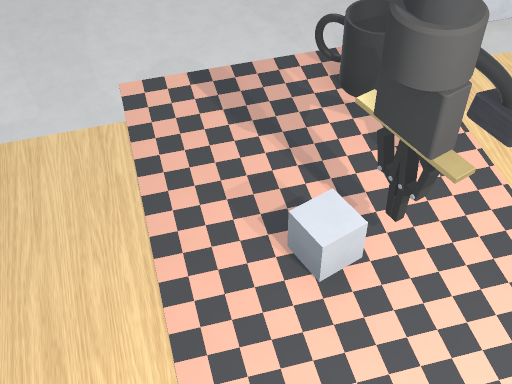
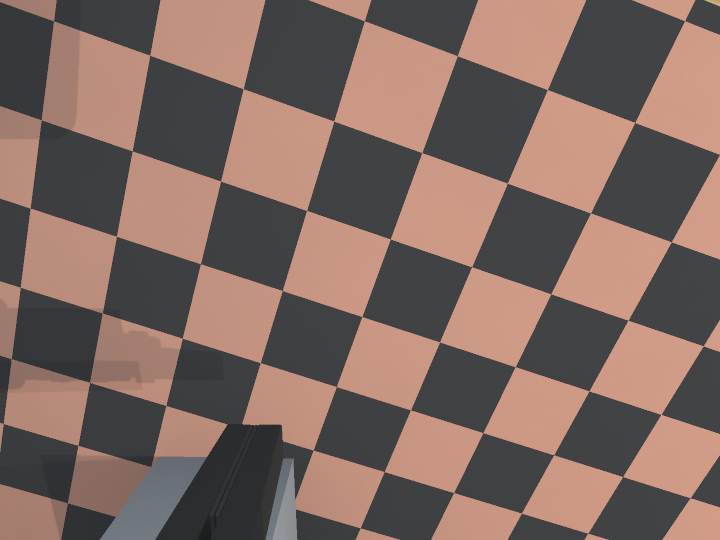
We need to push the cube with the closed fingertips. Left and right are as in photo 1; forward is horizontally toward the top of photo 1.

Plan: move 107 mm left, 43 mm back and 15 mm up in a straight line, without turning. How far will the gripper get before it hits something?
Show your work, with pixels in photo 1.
Path of the gripper's tip: (394, 215) to (280, 241)
Height above the table: 36 mm to 51 mm
After 33 mm, a finger hits the cube at (356, 211).
Answer: About 33 mm
